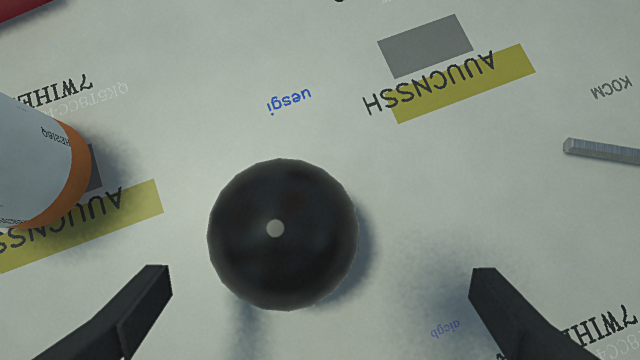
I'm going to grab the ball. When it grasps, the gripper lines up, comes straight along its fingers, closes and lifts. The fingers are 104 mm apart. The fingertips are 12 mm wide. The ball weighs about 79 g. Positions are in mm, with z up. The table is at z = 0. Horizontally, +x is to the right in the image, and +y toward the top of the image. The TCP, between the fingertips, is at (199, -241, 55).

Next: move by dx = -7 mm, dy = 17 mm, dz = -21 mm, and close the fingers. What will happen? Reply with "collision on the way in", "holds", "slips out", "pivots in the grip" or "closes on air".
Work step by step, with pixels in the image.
Open fingertips: (179, 232) and (427, 234)
Their height above the table: 35 mm
Way in: clear.
The fingers overlap it by 29 mm from their tips.
Width at the pads: 62 mm
Once gripped, the pads press on it about 10° from head-on.
Weight: about 79 g
Center of mass: (285, 232)
The pads can hold that.
Answer: holds

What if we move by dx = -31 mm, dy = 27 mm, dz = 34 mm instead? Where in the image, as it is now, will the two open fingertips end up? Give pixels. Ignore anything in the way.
(6, 185) and (400, 188)

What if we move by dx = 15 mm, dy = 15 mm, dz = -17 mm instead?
(229, 236) and (484, 239)
